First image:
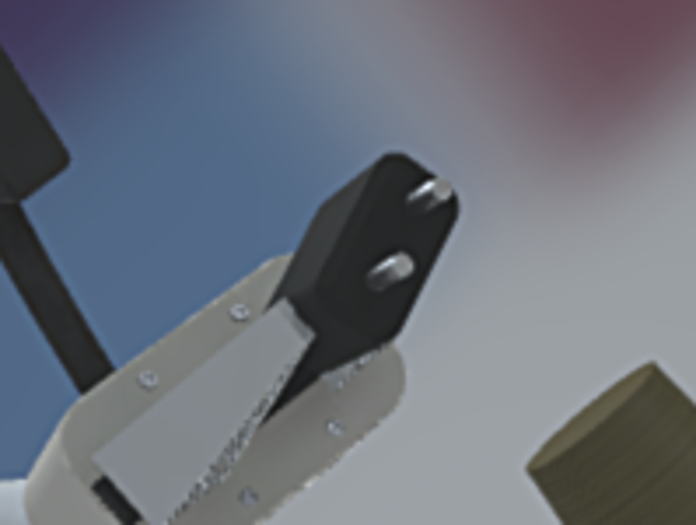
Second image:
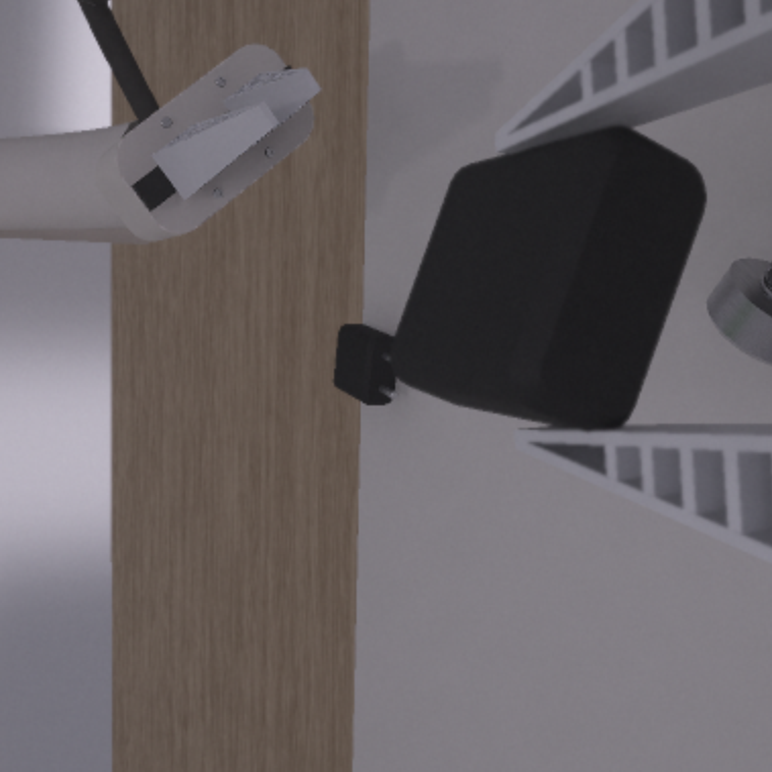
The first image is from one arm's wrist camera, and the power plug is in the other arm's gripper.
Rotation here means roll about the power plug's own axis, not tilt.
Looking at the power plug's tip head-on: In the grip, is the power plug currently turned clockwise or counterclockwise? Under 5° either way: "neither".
counterclockwise

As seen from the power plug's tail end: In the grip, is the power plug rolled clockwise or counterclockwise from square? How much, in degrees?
clockwise, 23°

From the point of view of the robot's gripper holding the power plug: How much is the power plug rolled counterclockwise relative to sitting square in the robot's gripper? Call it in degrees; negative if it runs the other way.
-23

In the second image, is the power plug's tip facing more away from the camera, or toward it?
away
